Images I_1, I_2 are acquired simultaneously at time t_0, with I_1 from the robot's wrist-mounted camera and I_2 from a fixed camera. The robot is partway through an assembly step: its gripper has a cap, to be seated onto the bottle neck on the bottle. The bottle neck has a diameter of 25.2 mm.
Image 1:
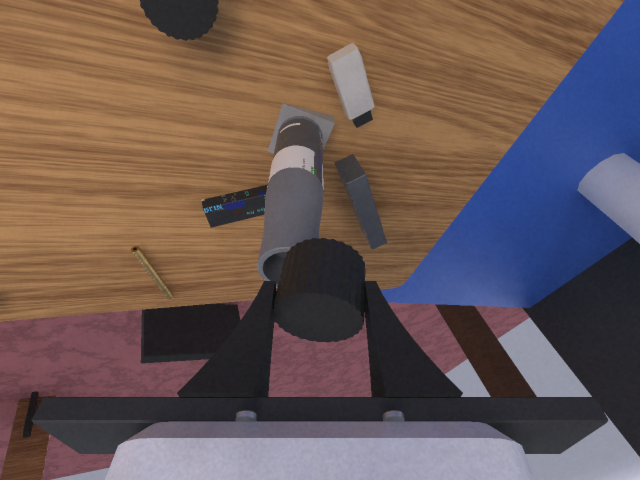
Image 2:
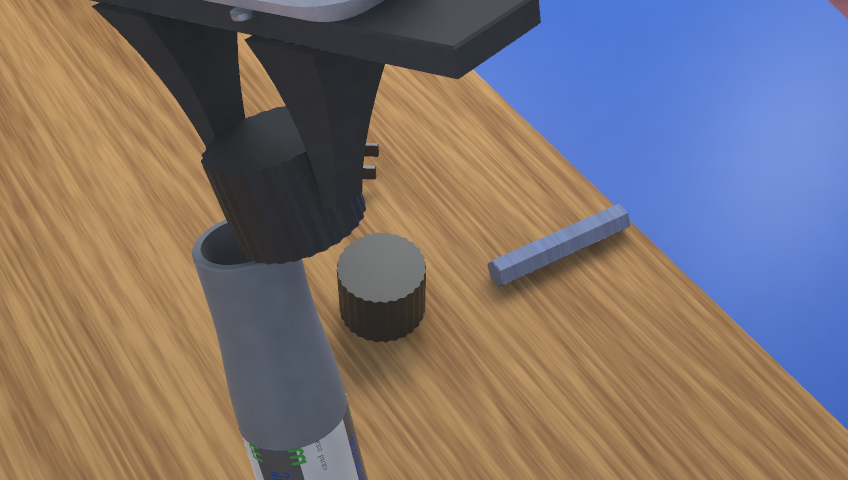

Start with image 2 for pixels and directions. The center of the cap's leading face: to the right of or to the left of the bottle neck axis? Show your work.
Leading end at [302, 224], bottle neck at [242, 239]
Gap along the axis ≈ 4.6 mm
Pushed straight on, it lands at [306, 240]
Its miss has a component of 61.1 px right
Scale that way ≈ 4.22 px/mm
Offset = 61.1 / 4.22 = 14.5 mm
=> Right
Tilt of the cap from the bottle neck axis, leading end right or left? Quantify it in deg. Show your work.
Leading end at [302, 224]
20 mm back along its center line: [273, 151]
If it were straight, that would be at [283, 150]
The difference has a component of 10.1 px left
At about 4.47 px/mm, that's 10.1 / 4.47 = 2.3 mm
Its rear end leans asin(2.3 / 20) = 7° that way, so its leading end points right
=> Right, 7°
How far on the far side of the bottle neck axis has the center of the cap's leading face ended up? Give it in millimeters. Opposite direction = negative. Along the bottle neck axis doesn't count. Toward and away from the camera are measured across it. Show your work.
Image 2: leading end at [302, 224], bottle neck at [242, 239]
Image 1: leading end at [324, 266], bottle neck at [287, 269]
Let g be the gap along the axis, d the offset away from image 2's camera, and s the offset to the right in image 2
s ≈ 14.5 mm
In image 2 it looks -0.4 mm out along the axis: 0.86 g + 0.51 d - 0.02 s = -0.4
In image 1 it looks 13.9 mm across the axis (right is positive): -0.88 d + 0.48 s = 13.9
Solving: g = 4.5 mm, d = -7.9 mm
=> -7.9
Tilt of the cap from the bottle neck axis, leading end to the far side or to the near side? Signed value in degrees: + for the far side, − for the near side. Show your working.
Leading end at [302, 224]
20 mm back along its center line: [273, 151]
If it were straight, that would be at [283, 150]
The difference has a component of 2.2 px to the far side
At about 2.03 px/mm, that's 2.2 / 2.03 = 1.1 mm
Its rear end leans asin(1.1 / 20) = 3° that way, so its leading end points to the near side
=> -3
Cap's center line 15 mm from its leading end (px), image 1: [320, 298]
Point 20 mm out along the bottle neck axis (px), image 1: [284, 310]
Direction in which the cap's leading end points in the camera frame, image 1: [0.11, -0.72, 0.69]
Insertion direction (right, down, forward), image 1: [0.00, -0.68, 0.74]
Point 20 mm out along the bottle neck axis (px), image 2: [221, 168]
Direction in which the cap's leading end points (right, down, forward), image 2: [0.27, 0.82, 0.51]
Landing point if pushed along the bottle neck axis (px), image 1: [324, 257]
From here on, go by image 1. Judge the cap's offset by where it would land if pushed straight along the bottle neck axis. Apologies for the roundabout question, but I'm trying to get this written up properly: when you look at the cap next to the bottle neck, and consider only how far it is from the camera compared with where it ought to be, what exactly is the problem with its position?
It's too close to the camera
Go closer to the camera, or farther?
Farther.
